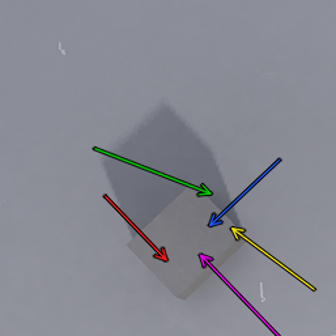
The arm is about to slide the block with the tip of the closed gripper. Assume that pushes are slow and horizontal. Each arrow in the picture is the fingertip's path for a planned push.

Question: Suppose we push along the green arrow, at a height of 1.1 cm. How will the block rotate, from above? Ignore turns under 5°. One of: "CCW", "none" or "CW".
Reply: CW
